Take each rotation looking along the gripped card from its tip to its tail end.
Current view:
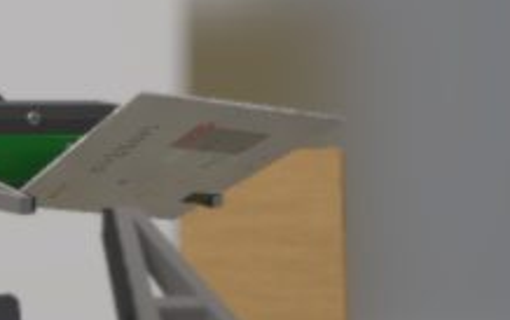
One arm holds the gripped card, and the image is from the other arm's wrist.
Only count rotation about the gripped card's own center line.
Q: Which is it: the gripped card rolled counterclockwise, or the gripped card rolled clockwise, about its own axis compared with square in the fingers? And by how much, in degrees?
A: 7° clockwise

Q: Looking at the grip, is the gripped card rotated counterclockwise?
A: No
